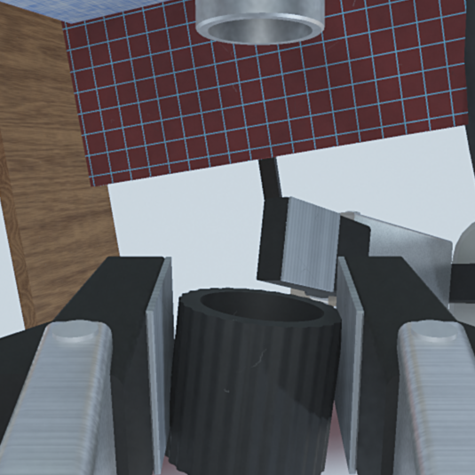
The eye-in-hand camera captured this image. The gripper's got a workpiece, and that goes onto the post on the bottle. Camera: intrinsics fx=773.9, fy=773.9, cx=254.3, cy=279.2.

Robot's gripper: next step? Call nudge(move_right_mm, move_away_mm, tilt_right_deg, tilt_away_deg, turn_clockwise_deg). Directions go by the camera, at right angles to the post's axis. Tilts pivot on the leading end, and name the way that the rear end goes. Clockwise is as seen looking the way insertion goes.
nudge(-0.2, -7.9, 7, -5, 0)
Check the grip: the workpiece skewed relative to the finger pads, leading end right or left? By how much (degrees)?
6.4° right
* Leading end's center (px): (262, 305)
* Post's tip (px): (260, 31)
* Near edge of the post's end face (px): (259, 15)
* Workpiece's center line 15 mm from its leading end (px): (250, 406)
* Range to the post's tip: 10.3 cm
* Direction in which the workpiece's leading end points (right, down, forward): [0.11, -0.98, -0.18]
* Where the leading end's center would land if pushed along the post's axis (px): (261, 44)
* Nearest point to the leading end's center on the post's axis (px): (260, 312)
